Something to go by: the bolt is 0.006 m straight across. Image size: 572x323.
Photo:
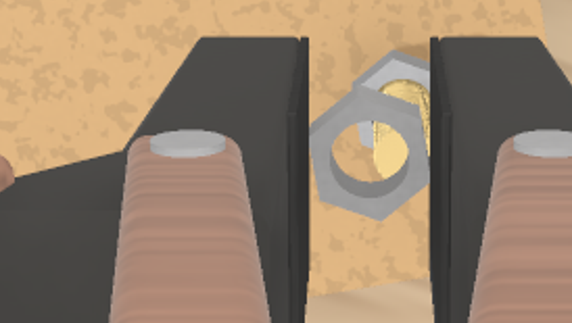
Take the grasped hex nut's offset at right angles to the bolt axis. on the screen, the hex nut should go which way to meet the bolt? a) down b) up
a

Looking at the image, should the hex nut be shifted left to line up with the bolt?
No

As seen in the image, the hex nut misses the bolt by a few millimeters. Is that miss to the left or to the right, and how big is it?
To the left, 3 mm

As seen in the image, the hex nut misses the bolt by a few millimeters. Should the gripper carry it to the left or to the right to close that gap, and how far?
To the right, 3 mm
